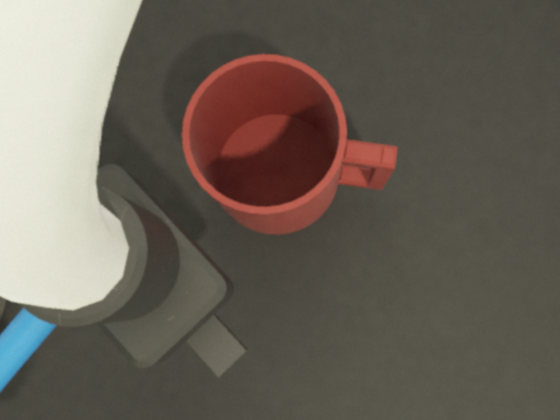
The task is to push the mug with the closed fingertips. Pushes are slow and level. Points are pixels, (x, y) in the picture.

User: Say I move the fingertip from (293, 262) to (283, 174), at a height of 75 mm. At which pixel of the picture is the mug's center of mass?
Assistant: (282, 158)

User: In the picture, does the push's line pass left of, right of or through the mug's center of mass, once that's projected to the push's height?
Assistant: Through it

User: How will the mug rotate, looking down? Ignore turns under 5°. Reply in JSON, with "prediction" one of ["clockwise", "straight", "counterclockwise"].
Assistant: {"prediction": "straight"}
